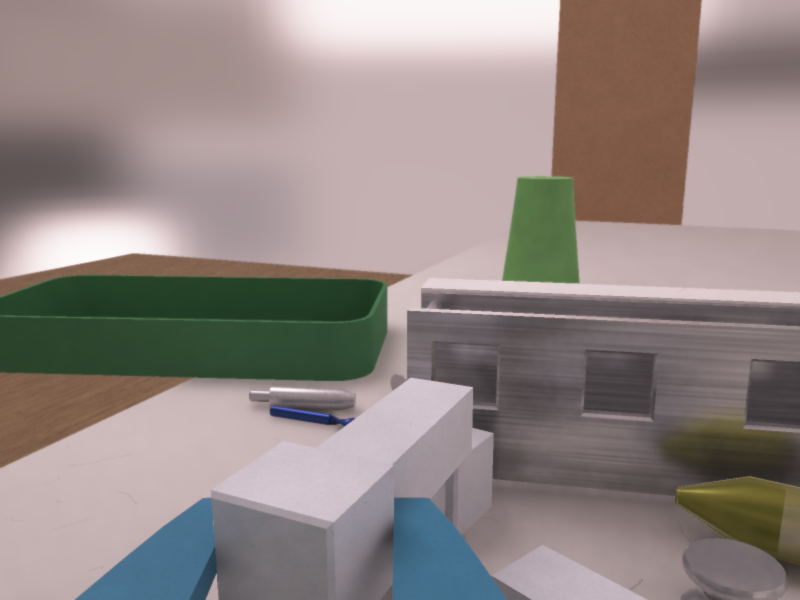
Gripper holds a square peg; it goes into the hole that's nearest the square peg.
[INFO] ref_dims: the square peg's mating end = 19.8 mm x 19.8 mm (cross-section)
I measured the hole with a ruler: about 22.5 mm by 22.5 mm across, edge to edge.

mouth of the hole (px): [465, 375]
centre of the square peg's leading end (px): [441, 413]
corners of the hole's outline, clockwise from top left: [434, 343], [497, 347], [495, 407], [433, 402]
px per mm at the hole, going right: 2.8
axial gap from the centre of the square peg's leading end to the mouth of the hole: 44.2 mm
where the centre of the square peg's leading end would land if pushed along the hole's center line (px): [458, 367]
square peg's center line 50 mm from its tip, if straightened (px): [409, 495]
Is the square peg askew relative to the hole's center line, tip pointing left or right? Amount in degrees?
right, 13 degrees
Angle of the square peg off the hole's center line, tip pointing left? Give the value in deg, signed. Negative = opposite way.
-13
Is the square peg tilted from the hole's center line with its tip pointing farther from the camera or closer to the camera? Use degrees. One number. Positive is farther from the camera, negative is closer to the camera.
-5
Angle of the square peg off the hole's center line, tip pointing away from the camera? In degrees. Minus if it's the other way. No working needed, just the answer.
-5
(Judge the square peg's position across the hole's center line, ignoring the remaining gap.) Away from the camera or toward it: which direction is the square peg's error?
Toward the camera.
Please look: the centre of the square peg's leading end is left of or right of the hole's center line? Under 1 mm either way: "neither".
left
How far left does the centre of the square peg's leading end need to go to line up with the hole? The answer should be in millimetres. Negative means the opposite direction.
-3.0
